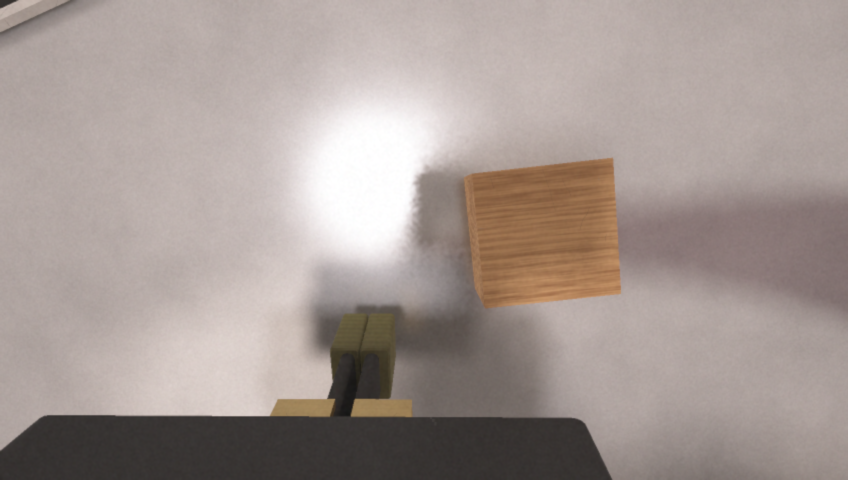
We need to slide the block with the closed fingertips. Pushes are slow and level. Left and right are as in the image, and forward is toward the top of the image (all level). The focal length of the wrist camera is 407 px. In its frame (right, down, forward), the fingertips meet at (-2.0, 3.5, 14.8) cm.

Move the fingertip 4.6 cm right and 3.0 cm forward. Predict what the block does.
It slides along with almost no turn.

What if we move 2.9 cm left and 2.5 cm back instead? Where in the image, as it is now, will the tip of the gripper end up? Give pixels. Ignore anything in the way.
(293, 400)

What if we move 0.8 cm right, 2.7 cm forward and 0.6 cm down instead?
(393, 261)
